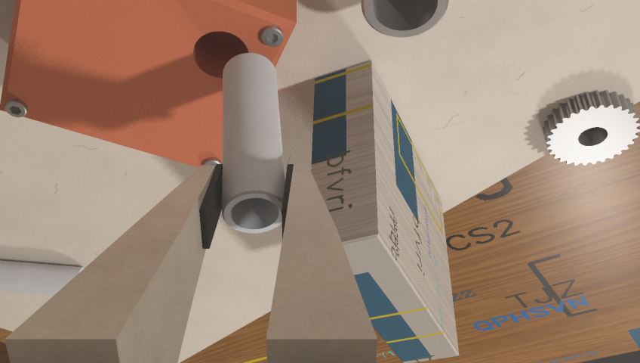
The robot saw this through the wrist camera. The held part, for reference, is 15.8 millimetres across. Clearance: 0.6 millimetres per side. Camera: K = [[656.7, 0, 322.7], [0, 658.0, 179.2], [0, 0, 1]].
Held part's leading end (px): (249, 74)

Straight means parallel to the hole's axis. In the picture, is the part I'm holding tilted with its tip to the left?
Yes
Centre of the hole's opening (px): (221, 55)
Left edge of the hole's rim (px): (193, 51)
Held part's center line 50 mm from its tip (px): (254, 200)

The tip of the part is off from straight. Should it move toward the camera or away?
away

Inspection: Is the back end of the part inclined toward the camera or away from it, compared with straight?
The back end is inclined 2° away from the camera.
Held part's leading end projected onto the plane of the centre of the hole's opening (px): (250, 58)
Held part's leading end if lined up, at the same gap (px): (219, 72)
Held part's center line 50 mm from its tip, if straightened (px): (240, 195)

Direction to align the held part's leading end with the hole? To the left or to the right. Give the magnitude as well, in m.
Left, 0.0090 m
